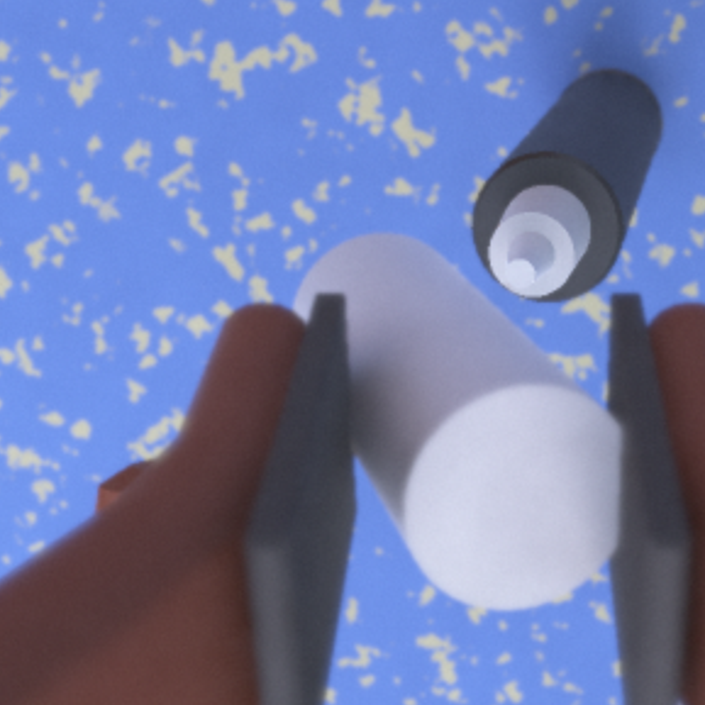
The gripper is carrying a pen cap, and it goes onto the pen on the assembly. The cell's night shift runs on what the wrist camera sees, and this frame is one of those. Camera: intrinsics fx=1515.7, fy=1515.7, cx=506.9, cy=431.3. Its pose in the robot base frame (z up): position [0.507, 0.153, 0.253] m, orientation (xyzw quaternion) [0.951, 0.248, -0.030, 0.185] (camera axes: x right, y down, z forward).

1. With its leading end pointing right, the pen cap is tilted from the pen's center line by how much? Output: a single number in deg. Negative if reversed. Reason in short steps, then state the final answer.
Leading end at (379, 318)
30 mm back along its center line: (484, 451)
If it were straight, that would be at (271, 445)
The difference has a component of 202.1 px right
At about 15.34 px/mm, that's 202.1 / 15.34 = 13.2 mm
Its rear end leans asin(13.2 / 30) = 26° that way, so its leading end points left
Answer: -26
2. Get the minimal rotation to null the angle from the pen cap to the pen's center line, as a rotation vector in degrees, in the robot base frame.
[11, -24, 0]
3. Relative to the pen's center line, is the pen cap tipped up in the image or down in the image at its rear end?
Down
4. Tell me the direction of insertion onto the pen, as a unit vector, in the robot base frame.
[0.00, 0.00, -1.00]
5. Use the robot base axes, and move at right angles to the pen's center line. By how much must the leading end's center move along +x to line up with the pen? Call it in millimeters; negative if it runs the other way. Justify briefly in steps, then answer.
Move right ≈ 7.0 mm, along [0.89, 0.46, 0.00]
Move down in the image ≈ 4.0 mm, along [0.46, -0.89, 0.00]
x: 7.0 × 0.89 + 4.0 × 0.46 = 8.1 mm
Answer: 8.1
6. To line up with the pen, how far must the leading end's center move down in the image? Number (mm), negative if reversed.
4.0
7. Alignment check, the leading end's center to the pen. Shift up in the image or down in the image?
Down
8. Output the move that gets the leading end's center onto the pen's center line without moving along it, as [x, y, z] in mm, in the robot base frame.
[8.1, -0.3, 0.0]
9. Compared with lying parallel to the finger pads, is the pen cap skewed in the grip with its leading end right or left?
Left
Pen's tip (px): (520, 274)
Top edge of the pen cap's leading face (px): (377, 232)
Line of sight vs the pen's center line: 16°
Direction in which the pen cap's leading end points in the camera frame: [-0.30, -0.35, 0.89]
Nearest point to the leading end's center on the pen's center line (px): (464, 369)
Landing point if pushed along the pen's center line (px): (452, 233)
